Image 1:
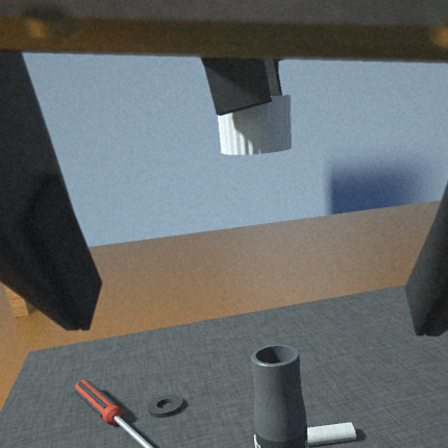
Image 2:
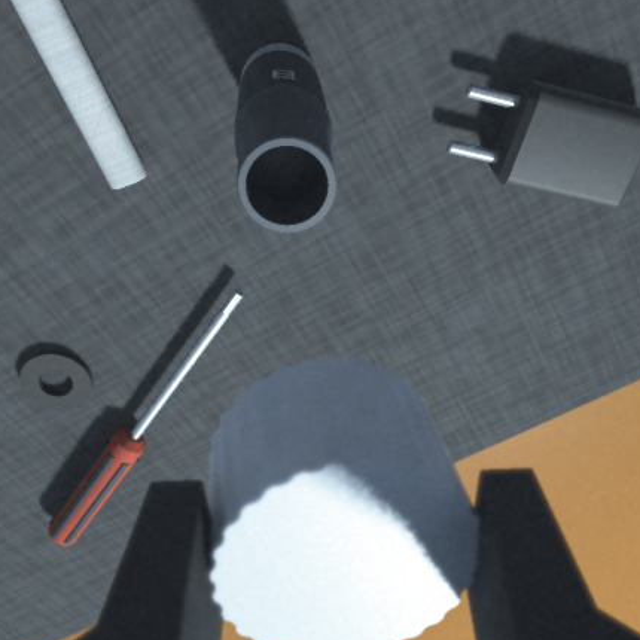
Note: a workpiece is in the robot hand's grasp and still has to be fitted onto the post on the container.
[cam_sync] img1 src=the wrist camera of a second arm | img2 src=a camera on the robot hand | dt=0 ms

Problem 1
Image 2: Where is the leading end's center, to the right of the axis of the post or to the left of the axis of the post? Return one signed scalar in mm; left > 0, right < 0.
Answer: -2
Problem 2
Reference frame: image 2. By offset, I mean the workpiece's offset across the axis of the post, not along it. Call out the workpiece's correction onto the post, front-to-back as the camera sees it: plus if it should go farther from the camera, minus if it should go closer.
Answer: -1 mm
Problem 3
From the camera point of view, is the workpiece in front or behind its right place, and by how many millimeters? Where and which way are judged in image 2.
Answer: Behind, 1 mm
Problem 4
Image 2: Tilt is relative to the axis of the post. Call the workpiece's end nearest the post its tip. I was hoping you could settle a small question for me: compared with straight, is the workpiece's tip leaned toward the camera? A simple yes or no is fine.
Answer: No
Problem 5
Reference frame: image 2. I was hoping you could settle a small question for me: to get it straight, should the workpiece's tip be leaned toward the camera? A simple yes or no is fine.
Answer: Yes
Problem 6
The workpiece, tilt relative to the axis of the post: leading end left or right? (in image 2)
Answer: Left
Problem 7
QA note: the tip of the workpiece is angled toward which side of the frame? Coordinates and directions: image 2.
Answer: Left
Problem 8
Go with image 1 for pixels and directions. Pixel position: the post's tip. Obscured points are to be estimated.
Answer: (275, 354)
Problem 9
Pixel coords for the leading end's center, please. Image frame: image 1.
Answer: (256, 150)
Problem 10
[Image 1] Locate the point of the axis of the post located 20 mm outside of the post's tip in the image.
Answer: (272, 313)
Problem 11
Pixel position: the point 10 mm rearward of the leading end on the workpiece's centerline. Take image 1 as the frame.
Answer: (254, 121)
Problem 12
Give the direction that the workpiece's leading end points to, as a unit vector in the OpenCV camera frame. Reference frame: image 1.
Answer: [0.06, 0.88, 0.47]
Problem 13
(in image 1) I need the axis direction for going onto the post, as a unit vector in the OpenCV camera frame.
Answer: [0.08, 0.92, 0.39]
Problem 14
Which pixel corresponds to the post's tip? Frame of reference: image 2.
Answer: (287, 186)
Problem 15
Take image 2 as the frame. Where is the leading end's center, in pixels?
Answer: (323, 453)
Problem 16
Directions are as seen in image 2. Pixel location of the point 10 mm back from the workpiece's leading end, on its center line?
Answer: (337, 513)
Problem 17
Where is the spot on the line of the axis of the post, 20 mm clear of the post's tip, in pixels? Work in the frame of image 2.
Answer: (289, 222)
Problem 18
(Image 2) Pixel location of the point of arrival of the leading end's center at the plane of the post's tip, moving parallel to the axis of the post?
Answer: (297, 188)
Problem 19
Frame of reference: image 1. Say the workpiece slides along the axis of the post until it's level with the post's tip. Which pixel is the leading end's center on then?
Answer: (273, 356)
